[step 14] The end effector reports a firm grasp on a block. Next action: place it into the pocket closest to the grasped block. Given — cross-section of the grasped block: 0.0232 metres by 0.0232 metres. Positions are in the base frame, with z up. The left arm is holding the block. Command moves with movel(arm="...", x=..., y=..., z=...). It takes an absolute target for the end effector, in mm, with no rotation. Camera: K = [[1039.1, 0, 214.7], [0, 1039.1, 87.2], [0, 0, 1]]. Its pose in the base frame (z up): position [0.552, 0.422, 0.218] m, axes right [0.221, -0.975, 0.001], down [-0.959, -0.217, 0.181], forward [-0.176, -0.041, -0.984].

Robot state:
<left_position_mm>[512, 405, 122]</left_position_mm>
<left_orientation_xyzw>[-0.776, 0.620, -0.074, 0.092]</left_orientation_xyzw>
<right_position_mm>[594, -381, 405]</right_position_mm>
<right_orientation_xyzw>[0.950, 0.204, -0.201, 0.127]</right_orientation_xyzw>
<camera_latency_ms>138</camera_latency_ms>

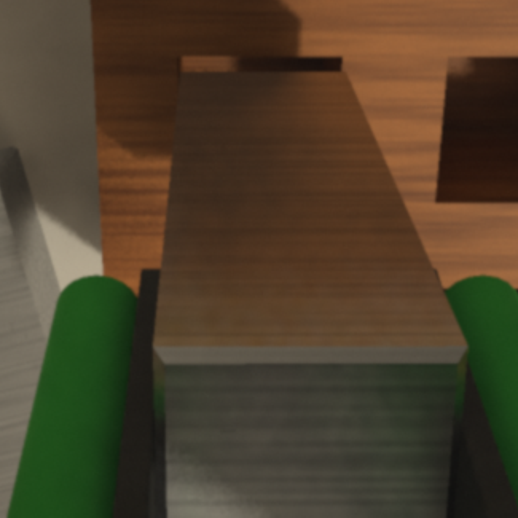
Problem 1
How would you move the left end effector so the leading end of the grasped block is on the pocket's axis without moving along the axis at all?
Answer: movel(arm="left", x=511, y=405, z=122)
